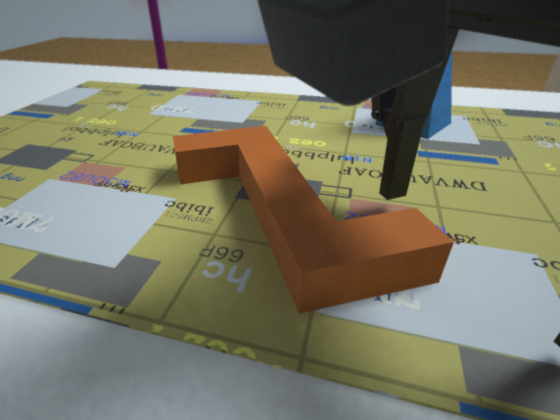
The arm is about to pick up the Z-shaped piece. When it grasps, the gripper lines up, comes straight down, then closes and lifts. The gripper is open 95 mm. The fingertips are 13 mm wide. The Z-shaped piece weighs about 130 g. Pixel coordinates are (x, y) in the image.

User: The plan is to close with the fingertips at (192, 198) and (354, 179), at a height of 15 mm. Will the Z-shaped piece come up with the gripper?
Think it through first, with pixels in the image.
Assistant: Way in: clear.
The fingers overlap it by 9 mm from their tips.
Width at the pads: 26 mm
Once gripped, the pads press on it head-on.
Weight: about 130 g
Center of mass: (278, 194), 1 mm horizontally from the middle of where it's gripped
The pads can hold that.
Answer: Yes.
